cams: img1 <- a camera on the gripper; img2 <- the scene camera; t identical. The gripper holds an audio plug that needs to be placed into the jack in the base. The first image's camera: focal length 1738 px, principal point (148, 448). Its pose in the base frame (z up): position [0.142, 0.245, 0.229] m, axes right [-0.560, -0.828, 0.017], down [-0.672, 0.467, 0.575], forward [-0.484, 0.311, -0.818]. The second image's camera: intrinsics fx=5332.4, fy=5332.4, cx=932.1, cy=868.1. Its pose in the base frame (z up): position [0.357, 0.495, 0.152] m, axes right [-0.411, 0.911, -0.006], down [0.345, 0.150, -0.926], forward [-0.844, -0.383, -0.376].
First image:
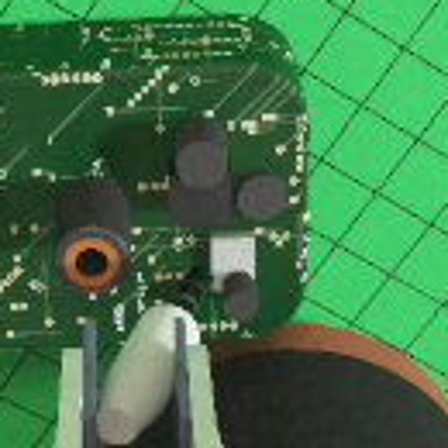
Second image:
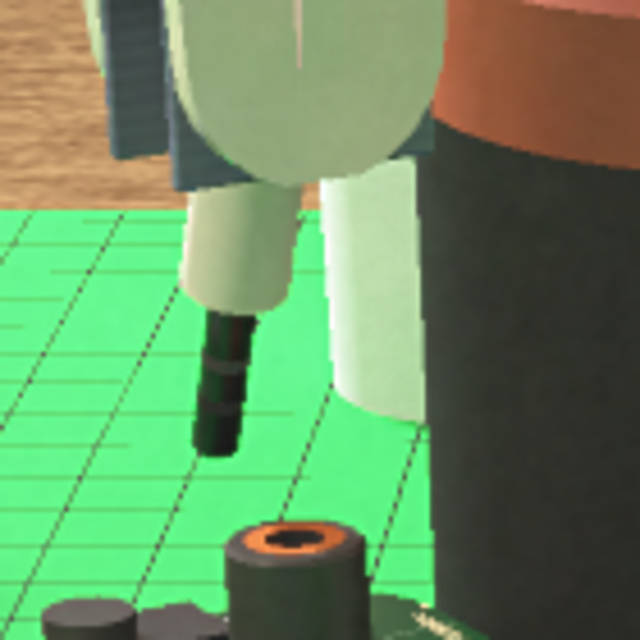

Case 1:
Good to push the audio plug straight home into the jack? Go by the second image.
No. Tilt the audio plug's back end 9 degrees left and 17 degrees away from the camera, pivoting on its tip. Shift the audio plug 5.3 mm right and 13.0 mm toward the camera. Then push it straight in.
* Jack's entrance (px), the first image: (91, 262)
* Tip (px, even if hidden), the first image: (202, 274)
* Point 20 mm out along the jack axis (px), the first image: (90, 345)
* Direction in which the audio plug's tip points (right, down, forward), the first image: [0.30, -0.57, 0.76]
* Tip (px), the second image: (214, 450)
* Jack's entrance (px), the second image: (294, 538)
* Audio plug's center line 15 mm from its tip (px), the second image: (236, 272)
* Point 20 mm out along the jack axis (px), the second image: (279, 260)
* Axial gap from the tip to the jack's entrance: 2.6 mm
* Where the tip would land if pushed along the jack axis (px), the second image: (216, 485)
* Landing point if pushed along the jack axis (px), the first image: (201, 264)
